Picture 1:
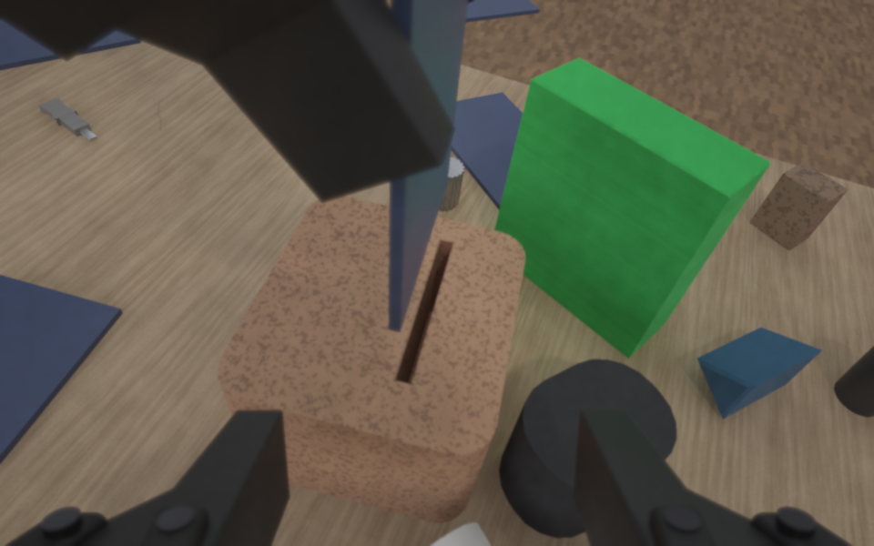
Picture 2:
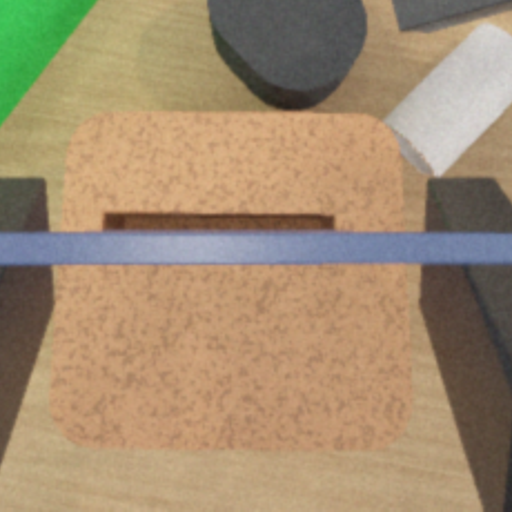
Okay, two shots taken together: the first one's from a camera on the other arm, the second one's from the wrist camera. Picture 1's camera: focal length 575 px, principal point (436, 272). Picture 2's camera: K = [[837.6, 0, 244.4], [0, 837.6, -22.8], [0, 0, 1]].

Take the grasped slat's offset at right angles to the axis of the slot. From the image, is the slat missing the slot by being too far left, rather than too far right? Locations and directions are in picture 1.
Yes
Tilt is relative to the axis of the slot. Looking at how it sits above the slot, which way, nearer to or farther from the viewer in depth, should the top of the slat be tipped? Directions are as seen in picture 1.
Away from the viewer
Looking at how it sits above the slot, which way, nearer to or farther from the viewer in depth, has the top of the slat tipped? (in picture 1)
Toward the viewer
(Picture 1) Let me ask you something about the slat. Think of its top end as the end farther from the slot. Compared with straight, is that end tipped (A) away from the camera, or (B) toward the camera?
B
